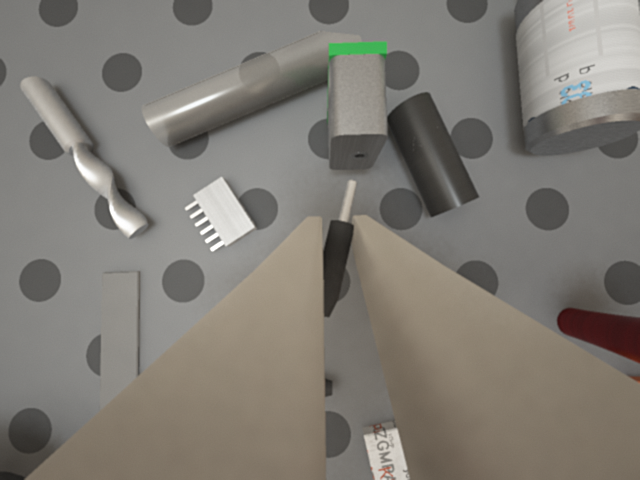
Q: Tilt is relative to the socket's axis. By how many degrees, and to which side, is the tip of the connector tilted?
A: 14° to the right

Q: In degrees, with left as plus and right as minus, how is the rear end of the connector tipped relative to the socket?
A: +14°

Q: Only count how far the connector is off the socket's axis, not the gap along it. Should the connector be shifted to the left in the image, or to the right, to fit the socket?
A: It should be shifted to the right.

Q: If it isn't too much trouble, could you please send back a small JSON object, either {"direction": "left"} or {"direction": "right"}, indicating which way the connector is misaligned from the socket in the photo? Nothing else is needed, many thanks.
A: {"direction": "left"}

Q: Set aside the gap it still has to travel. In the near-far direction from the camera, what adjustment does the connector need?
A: Move it farther from the camera.

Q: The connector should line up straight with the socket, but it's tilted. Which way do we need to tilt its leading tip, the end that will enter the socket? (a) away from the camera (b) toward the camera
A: b

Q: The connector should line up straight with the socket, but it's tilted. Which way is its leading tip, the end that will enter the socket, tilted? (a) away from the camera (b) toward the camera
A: a
